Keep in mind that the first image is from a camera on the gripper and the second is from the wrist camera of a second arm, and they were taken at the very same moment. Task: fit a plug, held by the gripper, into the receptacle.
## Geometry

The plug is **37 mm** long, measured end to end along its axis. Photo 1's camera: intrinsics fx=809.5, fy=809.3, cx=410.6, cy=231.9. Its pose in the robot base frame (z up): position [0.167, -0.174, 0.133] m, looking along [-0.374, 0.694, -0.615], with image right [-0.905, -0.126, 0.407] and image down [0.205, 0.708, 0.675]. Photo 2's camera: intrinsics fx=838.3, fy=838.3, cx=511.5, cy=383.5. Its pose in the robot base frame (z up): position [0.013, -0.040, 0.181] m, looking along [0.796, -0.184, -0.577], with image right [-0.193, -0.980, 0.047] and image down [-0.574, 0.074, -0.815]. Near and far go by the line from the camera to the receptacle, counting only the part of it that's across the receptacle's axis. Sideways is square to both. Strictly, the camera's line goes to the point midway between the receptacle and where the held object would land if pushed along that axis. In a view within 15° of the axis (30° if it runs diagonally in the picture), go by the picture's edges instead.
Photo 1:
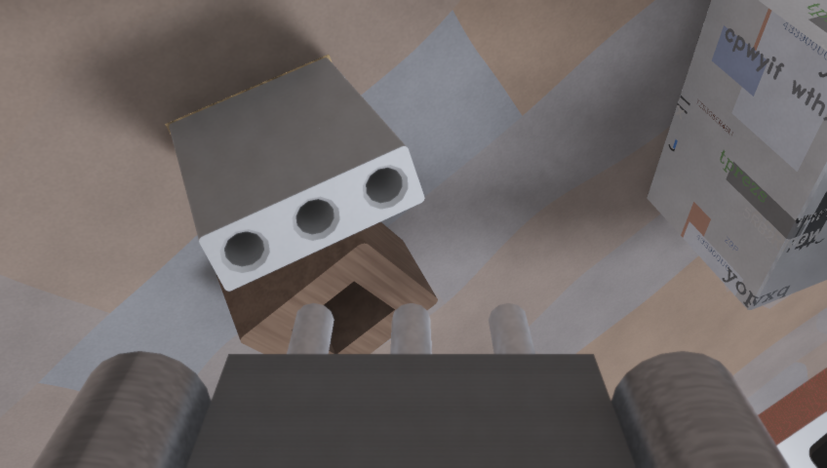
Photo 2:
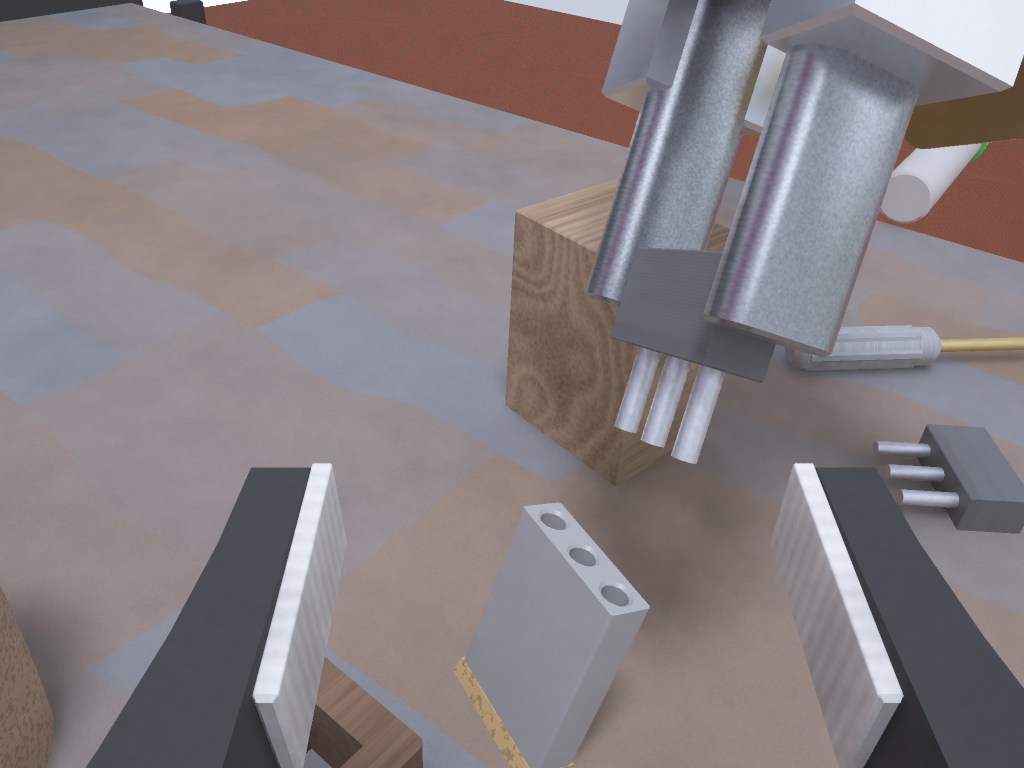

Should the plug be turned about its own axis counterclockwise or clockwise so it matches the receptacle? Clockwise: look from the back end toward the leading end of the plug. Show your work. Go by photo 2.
Across its leading end, its midline runs from (643, 441) to (661, 445)
Matched to the receptacle, that would run from (645, 442) to (659, 444)
So it's rolled about 18° clockwise
So: counterclockwise
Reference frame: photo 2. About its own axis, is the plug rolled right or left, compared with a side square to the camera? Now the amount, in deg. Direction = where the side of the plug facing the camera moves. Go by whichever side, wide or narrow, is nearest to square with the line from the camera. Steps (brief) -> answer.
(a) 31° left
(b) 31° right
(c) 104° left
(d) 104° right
Across its leading end, its midline runs from (643, 441) to (661, 445)
Square to the camera, that would run from (641, 440) to (663, 446)
So it's rolled about 31° right
So: b
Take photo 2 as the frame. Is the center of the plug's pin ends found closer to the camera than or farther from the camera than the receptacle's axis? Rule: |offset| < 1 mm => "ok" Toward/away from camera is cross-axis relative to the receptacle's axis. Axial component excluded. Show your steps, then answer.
Photo 2: leading end at (652, 443), receptacle at (583, 554)
Photo 1: leading end at (411, 319), receptacle at (316, 219)
Let g be the gap along the axis, d the offset away from photo 2's camera, and s the offset to the right in photo 2
s ≈ 3.4 mm
In photo 2 it looks 25.1 mm out along the axis: 0.83 g + 0.56 d - 0.01 s = 25.1
In photo 1 it looks 16.6 mm out along the axis: 0.51 g - 0.7 d - 0.5 s = 16.6
Solving: g = 32.1 mm, d = -2.7 mm
So: closer
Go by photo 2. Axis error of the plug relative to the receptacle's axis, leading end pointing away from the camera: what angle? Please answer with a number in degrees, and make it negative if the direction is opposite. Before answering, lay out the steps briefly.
If it were straight, the plug would be seen about 65° from end-on
It's seen about 84° from end-on
Its back end leans 84 - 65 = 19° farther from the camera, so its leading end points closer to the camera
So: -19
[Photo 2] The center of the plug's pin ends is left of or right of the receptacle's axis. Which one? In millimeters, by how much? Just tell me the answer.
right, 3.4 mm
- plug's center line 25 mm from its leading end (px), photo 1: (411, 453)
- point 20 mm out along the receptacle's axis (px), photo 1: (352, 285)
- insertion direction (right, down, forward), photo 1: [-0.34, -0.46, 0.82]
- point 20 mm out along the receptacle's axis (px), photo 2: (617, 479)
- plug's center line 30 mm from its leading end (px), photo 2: (699, 295)
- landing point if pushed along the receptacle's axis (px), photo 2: (595, 568)
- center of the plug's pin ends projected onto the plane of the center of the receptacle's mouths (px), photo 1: (341, 206)
